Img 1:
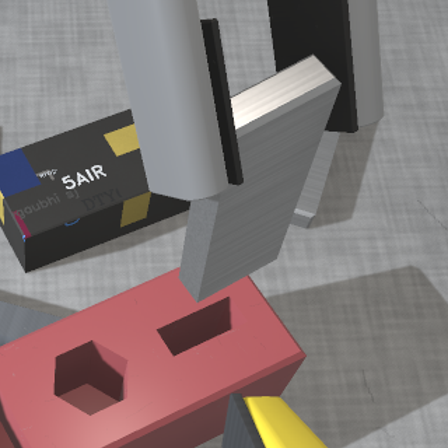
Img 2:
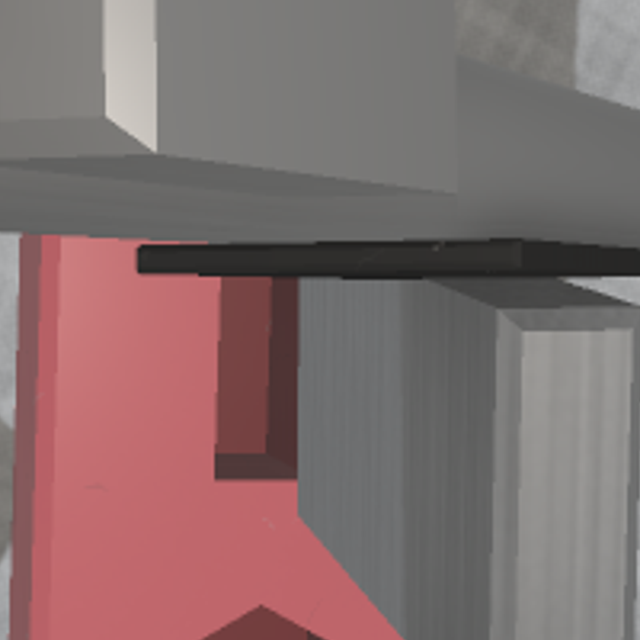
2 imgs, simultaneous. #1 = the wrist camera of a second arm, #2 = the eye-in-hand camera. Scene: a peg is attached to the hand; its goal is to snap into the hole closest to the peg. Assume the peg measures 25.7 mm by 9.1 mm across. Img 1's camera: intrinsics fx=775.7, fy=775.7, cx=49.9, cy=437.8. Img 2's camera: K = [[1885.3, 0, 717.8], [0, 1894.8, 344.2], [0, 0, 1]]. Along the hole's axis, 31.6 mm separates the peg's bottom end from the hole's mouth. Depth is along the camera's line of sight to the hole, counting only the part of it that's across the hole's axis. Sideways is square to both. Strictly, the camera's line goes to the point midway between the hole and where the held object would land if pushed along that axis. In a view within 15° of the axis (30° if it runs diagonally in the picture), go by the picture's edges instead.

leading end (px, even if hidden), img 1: [226, 271]
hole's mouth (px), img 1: [202, 325]
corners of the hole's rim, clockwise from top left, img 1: [156, 329], [229, 295], [247, 321], [173, 356]
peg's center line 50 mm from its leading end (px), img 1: [260, 144]
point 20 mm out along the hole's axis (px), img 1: [215, 290]
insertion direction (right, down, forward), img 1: [-0.01, 0.38, 0.93]
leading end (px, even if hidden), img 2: [346, 369]
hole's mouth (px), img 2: [269, 352]
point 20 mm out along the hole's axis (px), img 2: [306, 362]
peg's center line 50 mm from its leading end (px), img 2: [502, 478]
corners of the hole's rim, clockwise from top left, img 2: [222, 220], [323, 225], [315, 480], [214, 481]
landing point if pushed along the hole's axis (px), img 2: [283, 352]
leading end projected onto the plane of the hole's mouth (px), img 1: [204, 329]

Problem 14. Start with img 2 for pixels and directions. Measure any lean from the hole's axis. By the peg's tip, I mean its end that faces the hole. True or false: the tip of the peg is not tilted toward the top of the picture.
False

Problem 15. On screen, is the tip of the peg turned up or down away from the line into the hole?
up

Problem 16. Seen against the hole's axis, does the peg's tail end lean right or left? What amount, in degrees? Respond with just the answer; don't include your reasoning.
left, 0.4 degrees

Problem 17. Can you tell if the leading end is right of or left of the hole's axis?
right

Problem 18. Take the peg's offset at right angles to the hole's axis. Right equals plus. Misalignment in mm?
1 mm

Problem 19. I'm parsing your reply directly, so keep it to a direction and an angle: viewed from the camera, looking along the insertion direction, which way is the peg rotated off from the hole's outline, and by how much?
counterclockwise 2.3°
